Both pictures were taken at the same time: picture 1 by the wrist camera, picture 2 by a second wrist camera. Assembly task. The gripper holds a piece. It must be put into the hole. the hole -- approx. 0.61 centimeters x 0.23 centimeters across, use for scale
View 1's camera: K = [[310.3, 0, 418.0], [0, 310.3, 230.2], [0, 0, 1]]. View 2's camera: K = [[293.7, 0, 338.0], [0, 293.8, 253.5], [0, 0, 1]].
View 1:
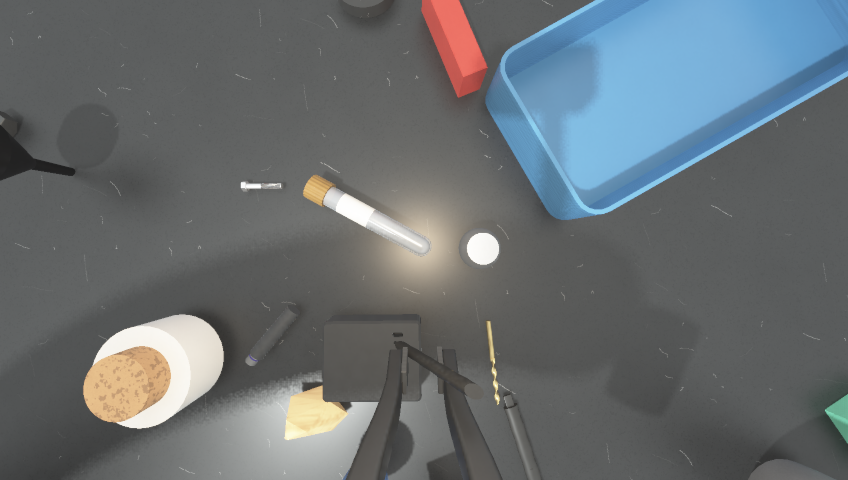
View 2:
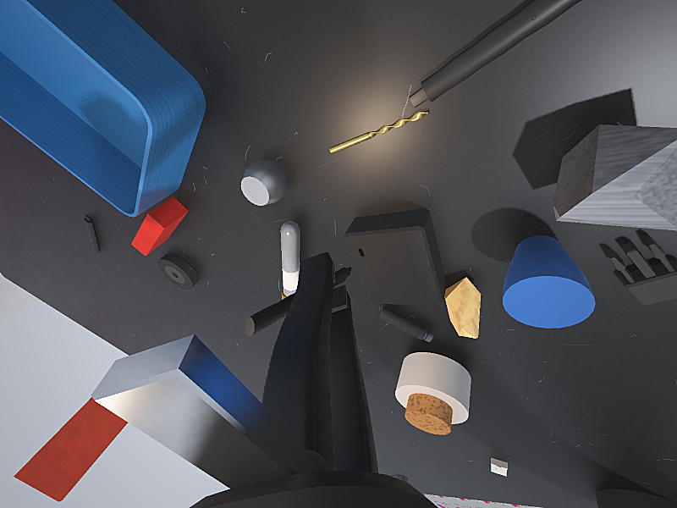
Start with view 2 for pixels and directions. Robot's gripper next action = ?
Swing the piece's tail end 19 degrees right and 18 degrees to the far side, pivoting on its tip. Roll it 28 degrees counterclockwise, as seen from its tail end. Move the piece 1 mm right and 1 mm to the far side. Then push it straight in.

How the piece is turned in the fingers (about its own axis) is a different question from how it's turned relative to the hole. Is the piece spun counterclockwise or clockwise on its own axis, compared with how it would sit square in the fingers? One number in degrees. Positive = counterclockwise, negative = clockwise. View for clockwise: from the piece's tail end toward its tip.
-27
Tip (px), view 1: (397, 343)
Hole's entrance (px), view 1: (397, 334)
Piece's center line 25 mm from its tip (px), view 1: (417, 355)
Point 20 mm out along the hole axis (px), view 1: (395, 345)
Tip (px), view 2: (349, 271)
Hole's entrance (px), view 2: (361, 252)
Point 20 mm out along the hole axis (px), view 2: (349, 275)
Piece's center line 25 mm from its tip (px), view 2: (323, 285)
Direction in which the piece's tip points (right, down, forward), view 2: [0.54, -0.24, 0.81]
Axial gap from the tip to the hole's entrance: 18 mm
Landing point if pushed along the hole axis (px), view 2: (360, 251)
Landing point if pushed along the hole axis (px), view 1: (400, 334)
